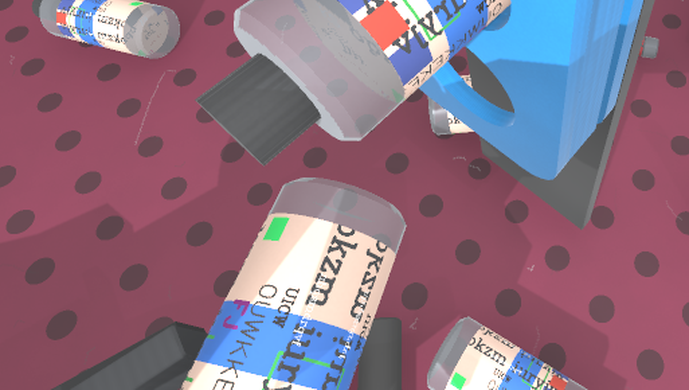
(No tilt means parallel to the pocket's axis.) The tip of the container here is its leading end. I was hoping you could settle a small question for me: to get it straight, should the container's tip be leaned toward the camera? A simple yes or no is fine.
Yes
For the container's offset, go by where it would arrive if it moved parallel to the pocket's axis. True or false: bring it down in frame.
False
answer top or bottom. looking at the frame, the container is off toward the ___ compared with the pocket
bottom
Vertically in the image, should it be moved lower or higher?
Higher
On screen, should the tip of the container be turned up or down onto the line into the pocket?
down
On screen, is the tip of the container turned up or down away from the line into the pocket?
up
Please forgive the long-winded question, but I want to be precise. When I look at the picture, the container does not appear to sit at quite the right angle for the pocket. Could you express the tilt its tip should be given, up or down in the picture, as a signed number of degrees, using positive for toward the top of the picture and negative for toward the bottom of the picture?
-23°
